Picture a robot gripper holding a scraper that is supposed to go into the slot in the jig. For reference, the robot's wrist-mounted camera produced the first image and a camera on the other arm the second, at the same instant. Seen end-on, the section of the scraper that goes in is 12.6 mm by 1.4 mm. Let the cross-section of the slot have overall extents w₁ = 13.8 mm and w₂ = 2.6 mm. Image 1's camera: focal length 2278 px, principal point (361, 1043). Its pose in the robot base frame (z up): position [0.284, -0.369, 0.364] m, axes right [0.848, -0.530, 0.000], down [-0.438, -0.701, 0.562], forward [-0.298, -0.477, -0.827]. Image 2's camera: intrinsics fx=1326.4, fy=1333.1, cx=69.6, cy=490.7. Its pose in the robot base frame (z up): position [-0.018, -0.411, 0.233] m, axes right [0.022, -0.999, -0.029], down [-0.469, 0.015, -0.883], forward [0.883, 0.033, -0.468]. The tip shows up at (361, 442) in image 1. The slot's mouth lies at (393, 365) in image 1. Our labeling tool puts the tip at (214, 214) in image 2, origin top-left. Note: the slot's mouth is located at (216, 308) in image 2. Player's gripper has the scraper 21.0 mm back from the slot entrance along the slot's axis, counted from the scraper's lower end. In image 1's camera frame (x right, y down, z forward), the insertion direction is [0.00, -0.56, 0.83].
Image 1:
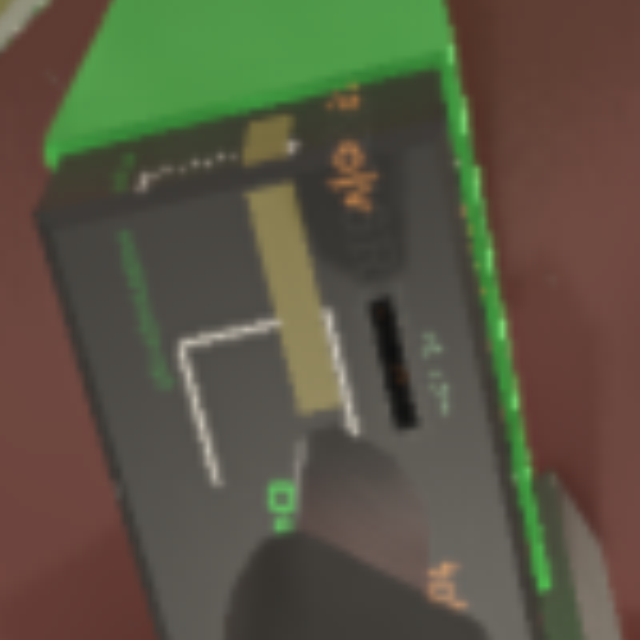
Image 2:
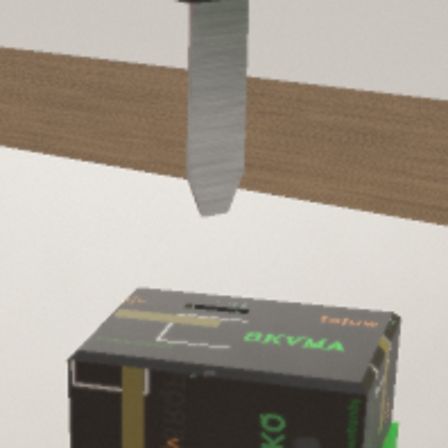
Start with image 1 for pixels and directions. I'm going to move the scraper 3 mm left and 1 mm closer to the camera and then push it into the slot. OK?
Not yet. That move goes the wrong way. Twist the scraper 49° clockwise, as seen from its back end. Shift the scraper 3 mm right and 1 mm closer to the camera. Then slide it straight in.
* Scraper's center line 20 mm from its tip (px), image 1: (361, 522)
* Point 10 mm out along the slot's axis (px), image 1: (394, 397)
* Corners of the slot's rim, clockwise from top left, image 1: (366, 300), (391, 295), (419, 427), (395, 432)
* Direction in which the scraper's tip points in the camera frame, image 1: [0.00, -0.56, 0.83]
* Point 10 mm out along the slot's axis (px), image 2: (217, 262)
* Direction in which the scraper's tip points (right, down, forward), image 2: [0.03, 0.88, 0.47]
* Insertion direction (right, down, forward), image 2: [0.03, 0.88, 0.47]
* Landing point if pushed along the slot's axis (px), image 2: (212, 313)
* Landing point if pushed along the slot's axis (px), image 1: (361, 371)
